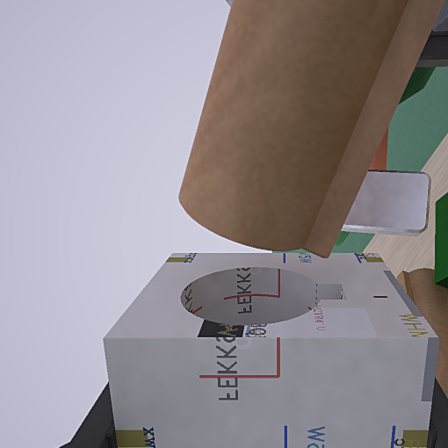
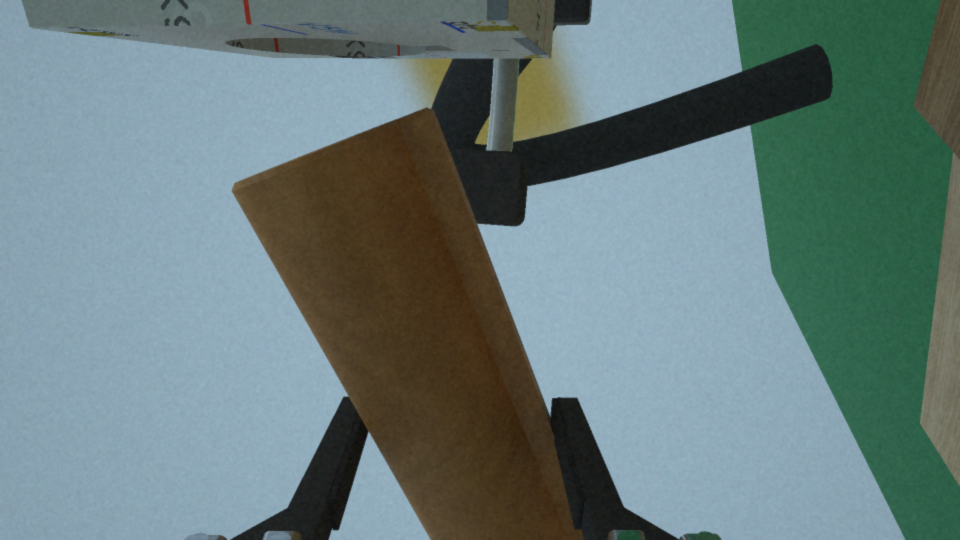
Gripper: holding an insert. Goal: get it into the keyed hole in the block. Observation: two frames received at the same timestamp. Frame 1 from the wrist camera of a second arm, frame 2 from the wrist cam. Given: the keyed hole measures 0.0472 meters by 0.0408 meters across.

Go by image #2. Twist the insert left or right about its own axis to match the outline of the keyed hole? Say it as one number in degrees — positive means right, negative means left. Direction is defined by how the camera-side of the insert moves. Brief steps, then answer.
Across its tip, its midline runs from [231, 183] to [411, 113]
Matched to the keyed hole, that would run from [245, 178] to [405, 116]
So it's rolled about 14° right
So: -14
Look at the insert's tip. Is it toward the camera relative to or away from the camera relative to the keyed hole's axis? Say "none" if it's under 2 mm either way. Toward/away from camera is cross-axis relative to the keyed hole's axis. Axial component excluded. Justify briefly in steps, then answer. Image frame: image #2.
Image #2: tip at [319, 149], keyed hole at [331, 48]
Image #1: tip at [246, 218], keyed hole at [252, 291]
Let g be the gap along the axis, d the offset away from image #2's camera, and s the offset to the right in image #2
s ≈ -4.5 mm
In image #2 it looks 20.3 mm out along the axis: 1.0 g + 0.08 d = 20.3
In image #1 it looks -1.3 mm across the axis (right is positive): -0.58 d + 0.82 s = -1.3
Solving: g = 20.6 mm, d = -4.1 mm
So: toward
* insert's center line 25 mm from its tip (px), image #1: [274, 136]
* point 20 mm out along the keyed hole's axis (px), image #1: [250, 225]
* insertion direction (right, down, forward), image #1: [0.00, 0.96, 0.28]
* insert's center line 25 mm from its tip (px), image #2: [367, 249]
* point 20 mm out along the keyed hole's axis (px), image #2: [339, 144]
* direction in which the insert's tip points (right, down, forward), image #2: [-0.34, -0.87, -0.35]
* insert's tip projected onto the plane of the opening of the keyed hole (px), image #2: [308, 46]
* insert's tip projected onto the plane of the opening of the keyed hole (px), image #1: [247, 283]
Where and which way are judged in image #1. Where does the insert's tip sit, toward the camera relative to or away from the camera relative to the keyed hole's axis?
away
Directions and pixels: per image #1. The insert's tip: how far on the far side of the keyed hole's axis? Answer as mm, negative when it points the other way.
5.9
